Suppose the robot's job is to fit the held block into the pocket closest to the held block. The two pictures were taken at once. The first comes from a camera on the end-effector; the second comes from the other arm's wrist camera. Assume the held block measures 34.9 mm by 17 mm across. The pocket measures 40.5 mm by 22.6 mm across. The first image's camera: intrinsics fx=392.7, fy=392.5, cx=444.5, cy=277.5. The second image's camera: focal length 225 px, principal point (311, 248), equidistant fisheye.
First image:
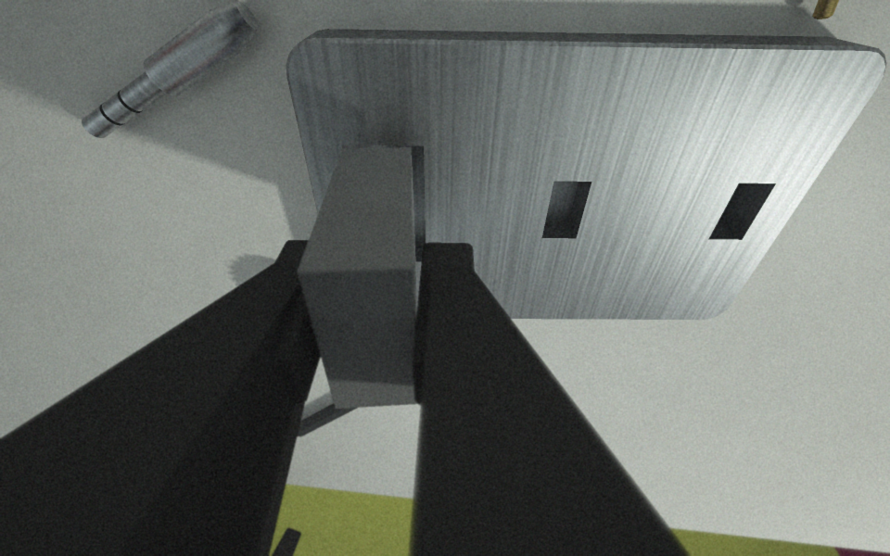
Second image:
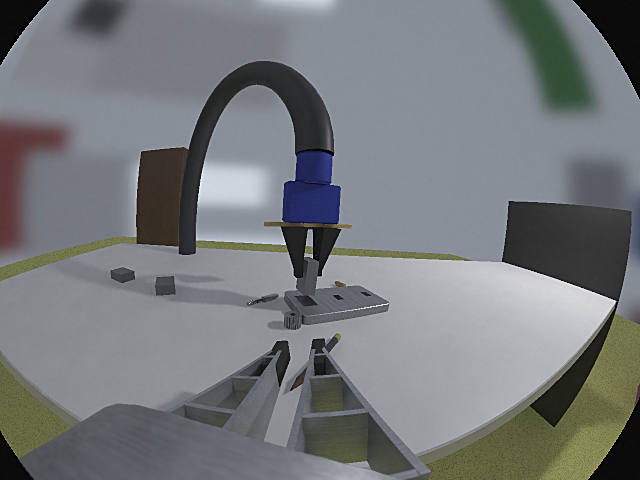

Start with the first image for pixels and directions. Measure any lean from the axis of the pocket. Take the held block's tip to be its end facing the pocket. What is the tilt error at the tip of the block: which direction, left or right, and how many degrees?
Left, 3°

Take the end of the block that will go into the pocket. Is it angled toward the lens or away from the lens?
Away from the lens

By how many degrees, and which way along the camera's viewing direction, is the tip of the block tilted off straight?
3° away from the camera

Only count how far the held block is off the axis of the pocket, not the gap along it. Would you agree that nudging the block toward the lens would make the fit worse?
Yes

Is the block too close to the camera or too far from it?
Too close

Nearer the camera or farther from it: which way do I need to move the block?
Farther from it.

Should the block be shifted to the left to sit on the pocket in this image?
No

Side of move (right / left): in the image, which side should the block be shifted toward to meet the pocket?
Right
